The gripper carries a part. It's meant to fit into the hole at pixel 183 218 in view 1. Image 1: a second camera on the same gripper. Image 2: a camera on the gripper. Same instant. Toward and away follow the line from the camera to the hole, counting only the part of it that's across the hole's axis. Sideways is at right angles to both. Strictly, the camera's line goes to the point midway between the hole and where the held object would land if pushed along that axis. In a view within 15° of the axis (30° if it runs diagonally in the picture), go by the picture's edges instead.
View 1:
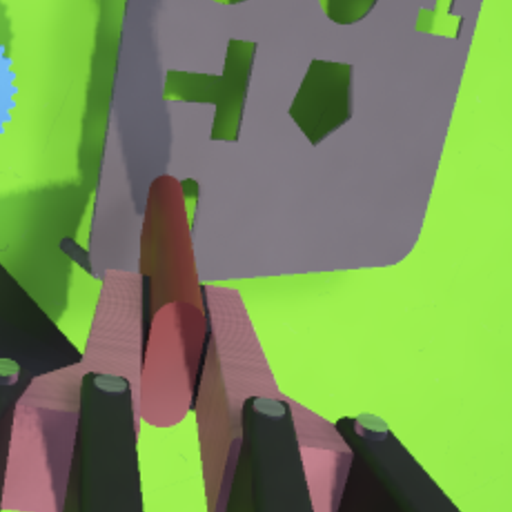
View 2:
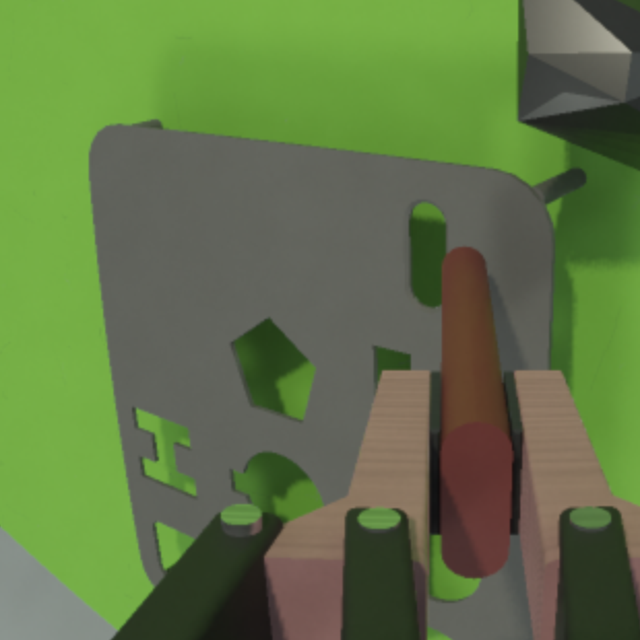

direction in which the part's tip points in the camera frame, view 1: [-0.01, -0.26, 0.96]
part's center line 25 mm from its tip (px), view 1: [162, 247]
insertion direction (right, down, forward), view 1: [-0.53, -0.29, 0.80]
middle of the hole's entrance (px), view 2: [425, 257]
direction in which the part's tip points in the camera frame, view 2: [-0.01, -0.26, 0.96]
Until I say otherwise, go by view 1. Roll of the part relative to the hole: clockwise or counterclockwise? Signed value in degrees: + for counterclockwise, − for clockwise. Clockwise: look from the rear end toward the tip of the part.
0
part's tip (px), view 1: [160, 216]
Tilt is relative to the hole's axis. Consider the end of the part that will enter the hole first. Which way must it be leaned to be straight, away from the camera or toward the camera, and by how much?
Toward the camera, 28°
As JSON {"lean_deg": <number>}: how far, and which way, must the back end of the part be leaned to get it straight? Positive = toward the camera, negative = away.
{"lean_deg": -28}
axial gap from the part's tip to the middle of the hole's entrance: 10.8 mm
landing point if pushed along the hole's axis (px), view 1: [141, 204]
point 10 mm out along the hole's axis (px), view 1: [202, 228]
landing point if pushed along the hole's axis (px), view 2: [488, 287]
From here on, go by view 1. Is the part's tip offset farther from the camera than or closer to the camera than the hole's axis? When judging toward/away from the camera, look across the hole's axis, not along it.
closer
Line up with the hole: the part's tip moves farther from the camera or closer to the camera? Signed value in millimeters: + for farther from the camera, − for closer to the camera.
16.8
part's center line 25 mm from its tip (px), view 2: [466, 344]
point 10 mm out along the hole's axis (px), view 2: [401, 269]
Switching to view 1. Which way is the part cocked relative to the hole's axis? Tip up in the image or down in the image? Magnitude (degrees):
14° up
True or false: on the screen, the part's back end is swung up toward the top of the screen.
False
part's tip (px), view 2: [463, 302]
